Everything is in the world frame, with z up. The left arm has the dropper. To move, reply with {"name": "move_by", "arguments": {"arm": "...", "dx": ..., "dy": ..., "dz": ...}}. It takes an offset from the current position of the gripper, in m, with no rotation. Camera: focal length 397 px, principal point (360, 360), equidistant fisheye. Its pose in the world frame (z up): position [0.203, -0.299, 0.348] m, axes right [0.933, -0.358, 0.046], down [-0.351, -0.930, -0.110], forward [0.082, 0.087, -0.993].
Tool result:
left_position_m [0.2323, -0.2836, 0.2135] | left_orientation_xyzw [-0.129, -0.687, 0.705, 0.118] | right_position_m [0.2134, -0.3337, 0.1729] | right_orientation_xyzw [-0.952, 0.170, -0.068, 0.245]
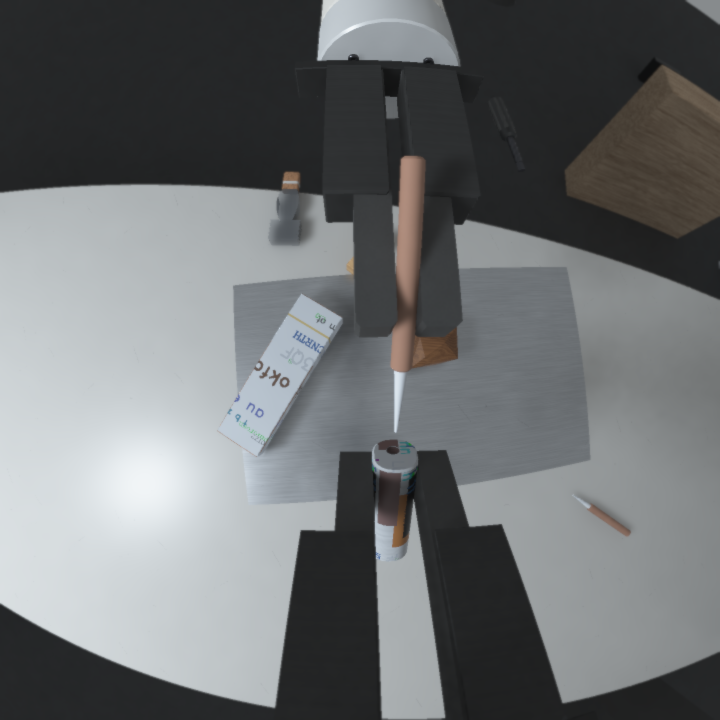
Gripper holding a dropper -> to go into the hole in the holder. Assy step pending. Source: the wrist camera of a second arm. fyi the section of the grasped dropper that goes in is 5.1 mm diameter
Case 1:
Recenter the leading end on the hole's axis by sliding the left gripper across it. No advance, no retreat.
{"name": "move_by", "arguments": {"arm": "left", "dx": 0.0000, "dy": 0.0013, "dz": -0.0019}}
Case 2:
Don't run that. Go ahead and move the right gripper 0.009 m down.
{"name": "move_by", "arguments": {"arm": "right", "dx": 0.0000, "dy": 0.0000, "dz": -0.0090}}
